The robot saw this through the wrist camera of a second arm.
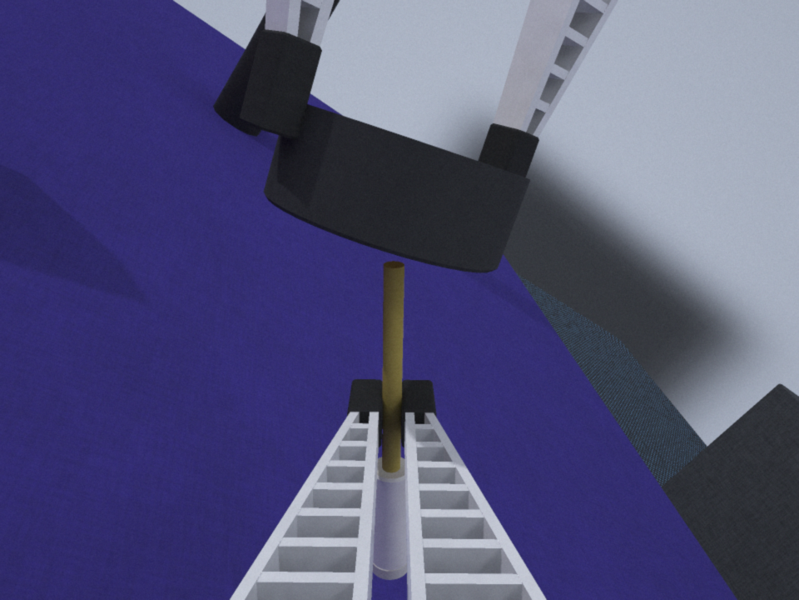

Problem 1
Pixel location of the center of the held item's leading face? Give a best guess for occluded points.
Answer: [382, 230]

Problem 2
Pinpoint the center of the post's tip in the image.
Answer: [393, 264]

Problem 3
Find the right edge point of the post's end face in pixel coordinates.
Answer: [404, 264]

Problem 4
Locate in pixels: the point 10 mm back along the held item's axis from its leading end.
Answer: [396, 184]

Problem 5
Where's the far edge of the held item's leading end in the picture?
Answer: [378, 214]

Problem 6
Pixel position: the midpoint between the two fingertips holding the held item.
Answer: [395, 168]

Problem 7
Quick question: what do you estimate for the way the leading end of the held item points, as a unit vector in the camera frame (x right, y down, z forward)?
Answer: [-0.31, 0.92, 0.23]

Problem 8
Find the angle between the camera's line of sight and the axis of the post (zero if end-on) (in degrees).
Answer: 70°

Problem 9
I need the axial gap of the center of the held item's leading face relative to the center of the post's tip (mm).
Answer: 8.3 mm

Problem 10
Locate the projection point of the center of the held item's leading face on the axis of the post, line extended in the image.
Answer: [394, 228]

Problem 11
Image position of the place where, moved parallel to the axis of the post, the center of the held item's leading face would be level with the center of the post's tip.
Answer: [381, 267]

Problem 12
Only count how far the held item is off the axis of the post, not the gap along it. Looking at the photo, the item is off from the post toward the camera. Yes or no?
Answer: Yes

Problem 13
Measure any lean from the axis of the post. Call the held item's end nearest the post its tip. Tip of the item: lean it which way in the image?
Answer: Right

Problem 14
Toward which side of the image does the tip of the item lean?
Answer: Left

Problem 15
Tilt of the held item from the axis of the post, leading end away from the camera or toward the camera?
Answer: Toward

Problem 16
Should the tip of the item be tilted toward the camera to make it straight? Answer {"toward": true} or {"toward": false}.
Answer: {"toward": false}

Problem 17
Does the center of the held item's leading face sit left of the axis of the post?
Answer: Yes
